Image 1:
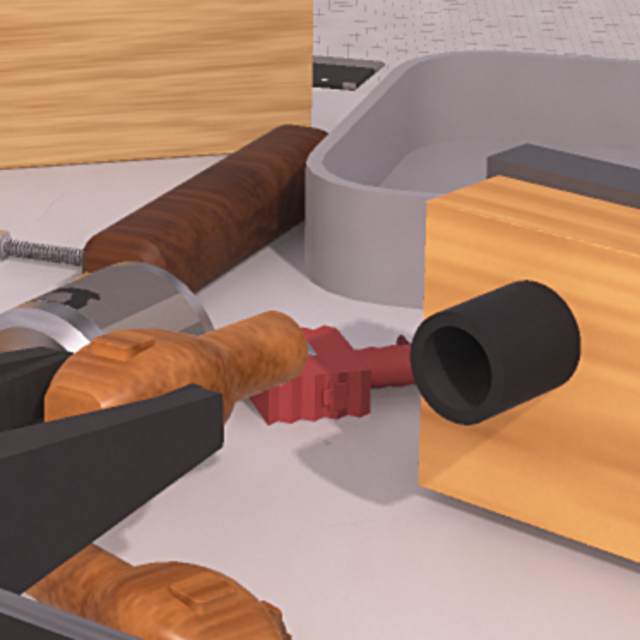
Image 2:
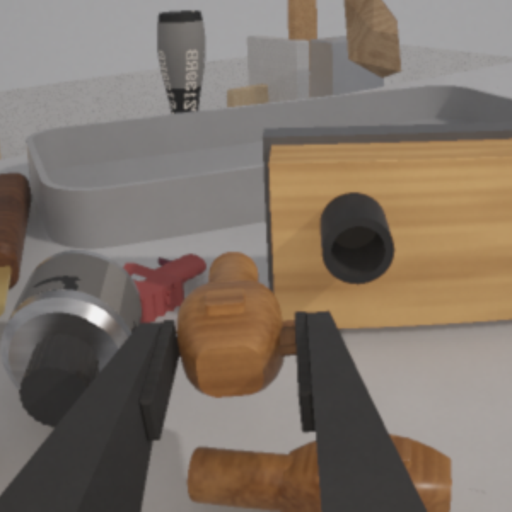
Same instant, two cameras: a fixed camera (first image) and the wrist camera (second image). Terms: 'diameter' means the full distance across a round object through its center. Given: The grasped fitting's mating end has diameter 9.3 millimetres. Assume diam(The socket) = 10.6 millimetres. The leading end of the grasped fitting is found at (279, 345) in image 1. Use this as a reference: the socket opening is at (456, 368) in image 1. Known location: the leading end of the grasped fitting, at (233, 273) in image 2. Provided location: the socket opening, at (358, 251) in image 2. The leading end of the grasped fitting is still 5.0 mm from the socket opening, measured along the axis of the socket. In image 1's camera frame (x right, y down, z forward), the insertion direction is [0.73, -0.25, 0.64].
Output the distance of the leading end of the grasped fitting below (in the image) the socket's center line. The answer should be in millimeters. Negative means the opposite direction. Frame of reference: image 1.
-10.8
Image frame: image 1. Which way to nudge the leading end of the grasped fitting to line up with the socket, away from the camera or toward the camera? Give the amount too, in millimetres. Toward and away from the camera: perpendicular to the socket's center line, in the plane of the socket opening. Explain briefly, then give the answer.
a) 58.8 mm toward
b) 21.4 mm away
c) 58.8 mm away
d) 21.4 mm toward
Image 1: tip at (279, 345), socket at (456, 368)
Image 2: tip at (233, 273), socket at (358, 251)
Let g be the gap along the axis, d the offset away from image 1's camera, and s the offset downward in image 1
s ≈ -10.8 mm
In image 1 it looks 19.0 mm out along the axis: 0.67 g + 0.74 d + 0.02 s = 19.0
In image 2 it looks -23.9 mm across the axis (right is positive): -0.93 d + 0.37 s = -23.9
Solving: g = 5.0 mm, d = 21.4 mm
Answer: d
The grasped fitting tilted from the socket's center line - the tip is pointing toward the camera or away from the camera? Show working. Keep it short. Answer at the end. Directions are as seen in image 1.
Tip at (279, 345)
20 mm back along its center line: (179, 383)
If it were straight, that would be at (170, 388)
The difference has a component of 9.4 px toward the camera
At about 5.59 px/mm, that's 9.4 / 5.59 = 1.7 mm
Its rear end leans asin(1.7 / 20) = 5° that way, so its tip points away from the camera
Answer: away
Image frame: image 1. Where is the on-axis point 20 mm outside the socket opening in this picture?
(349, 414)
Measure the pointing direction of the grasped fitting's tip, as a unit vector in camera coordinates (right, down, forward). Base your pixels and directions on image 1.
[0.68, -0.22, 0.70]
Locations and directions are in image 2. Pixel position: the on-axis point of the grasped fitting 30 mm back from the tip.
(230, 344)
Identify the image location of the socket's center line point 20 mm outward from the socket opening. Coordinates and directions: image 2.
(366, 296)
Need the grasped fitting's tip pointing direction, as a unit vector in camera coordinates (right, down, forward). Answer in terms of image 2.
[-0.08, -0.15, 0.99]
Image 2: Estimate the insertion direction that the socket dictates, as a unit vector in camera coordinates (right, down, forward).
[-0.02, -0.20, 0.98]
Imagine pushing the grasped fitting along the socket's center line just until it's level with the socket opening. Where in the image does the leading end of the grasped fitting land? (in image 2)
(235, 263)
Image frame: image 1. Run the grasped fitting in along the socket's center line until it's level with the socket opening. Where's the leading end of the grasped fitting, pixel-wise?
(305, 335)
